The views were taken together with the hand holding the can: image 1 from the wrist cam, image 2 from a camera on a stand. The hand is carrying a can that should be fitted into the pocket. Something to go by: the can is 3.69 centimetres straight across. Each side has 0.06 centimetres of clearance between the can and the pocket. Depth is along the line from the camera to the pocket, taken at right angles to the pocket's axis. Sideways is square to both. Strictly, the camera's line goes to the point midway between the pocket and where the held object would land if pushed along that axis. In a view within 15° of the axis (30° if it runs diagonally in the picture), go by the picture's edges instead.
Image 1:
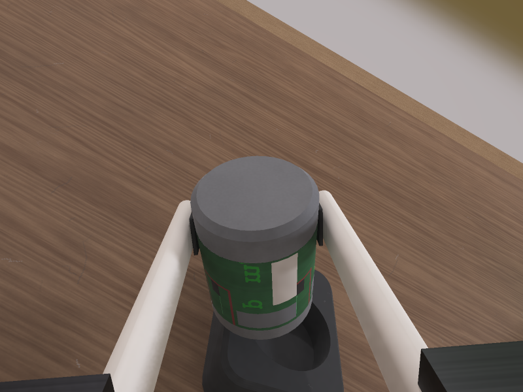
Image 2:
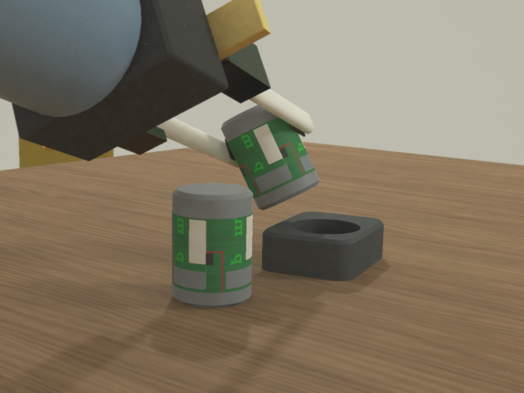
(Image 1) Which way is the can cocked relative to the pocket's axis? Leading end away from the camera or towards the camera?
away
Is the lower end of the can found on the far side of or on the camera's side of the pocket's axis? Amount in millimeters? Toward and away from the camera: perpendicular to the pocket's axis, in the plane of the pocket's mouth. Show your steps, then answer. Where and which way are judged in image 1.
Image 1: leading end at [262, 296], pocket at [290, 324]
Image 2: leading end at [290, 197], pocket at [325, 226]
Let g be the gap along the axis, d the offset away from image 1's camera, and s the offset to the right in image 1
s ≈ -15.1 mm
In image 1 it looks 0.1 mm out along the axis: 0.69 g + 0.73 d + 0.05 s = 0.1
In image 2 it looks 15.0 mm out along the axis: 0.98 g + 0.13 d - 0.16 s = 15.0
Solving: g = 14.5 mm, d = -12.5 mm
Final answer: 12.5 mm to the camera's side
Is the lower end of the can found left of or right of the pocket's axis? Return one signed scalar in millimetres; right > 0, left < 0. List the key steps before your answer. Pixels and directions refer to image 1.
Leading end at [262, 296], pocket at [290, 324]
Gap along the axis ≈ 14.5 mm
Pushed straight in, it lands at [246, 316]
Its miss has a component of 38.6 px left
Scale that way ≈ 2.56 px/mm
Offset = 38.6 / 2.56 = 15.1 mm
Final answer: -15.1
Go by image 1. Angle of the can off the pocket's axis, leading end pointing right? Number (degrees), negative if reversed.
+22
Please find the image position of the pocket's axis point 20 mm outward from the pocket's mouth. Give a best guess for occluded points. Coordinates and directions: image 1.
[314, 297]
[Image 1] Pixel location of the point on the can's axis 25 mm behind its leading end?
[258, 251]
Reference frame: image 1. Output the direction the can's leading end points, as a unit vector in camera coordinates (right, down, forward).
[0.04, 0.76, 0.65]
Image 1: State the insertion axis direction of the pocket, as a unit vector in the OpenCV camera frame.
[-0.43, 0.70, 0.57]
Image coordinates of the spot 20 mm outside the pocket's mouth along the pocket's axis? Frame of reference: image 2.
[326, 189]
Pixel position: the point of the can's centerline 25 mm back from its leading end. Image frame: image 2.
[270, 155]
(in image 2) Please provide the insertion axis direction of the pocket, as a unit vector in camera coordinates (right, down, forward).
[-0.02, 0.98, 0.18]
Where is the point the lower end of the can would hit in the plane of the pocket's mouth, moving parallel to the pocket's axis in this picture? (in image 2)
[289, 223]
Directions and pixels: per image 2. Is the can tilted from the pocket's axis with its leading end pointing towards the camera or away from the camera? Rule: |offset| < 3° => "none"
towards
